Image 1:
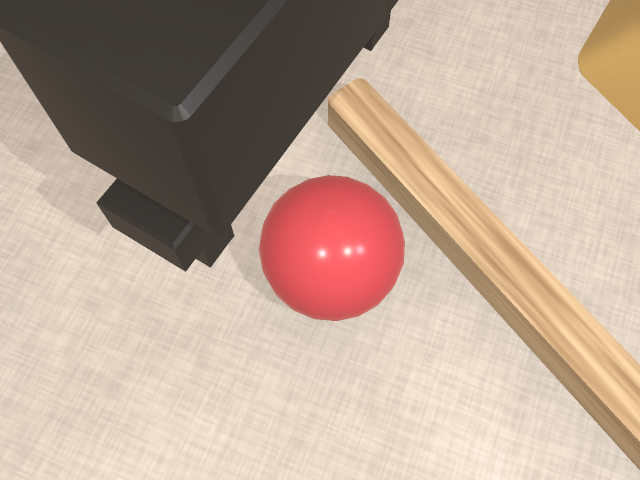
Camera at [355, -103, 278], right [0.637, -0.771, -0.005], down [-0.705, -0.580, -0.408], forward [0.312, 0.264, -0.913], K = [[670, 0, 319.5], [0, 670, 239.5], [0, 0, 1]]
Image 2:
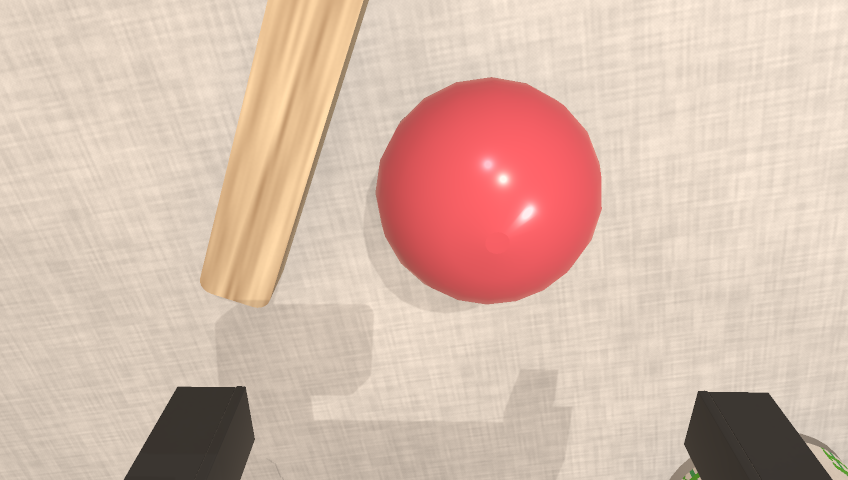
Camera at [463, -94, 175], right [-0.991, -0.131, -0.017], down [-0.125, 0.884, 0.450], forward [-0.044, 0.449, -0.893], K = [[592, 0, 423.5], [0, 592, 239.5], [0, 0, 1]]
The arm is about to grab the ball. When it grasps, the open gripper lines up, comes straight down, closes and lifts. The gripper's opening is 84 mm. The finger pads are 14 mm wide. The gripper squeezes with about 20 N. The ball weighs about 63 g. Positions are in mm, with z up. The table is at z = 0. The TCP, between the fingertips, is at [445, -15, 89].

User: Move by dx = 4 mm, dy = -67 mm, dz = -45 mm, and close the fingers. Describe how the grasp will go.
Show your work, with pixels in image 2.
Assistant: Open fingertips: [290, 15] and [695, 15]
Their height above the table: 44 mm
Way in: clear.
Between the pads: nothing. They close 14 mm to the side of it.
Answer: The fingers miss it, and close on air.

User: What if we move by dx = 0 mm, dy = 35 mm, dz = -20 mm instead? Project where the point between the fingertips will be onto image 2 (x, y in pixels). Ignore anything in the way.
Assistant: [442, 461]

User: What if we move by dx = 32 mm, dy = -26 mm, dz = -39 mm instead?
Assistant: [338, 189]
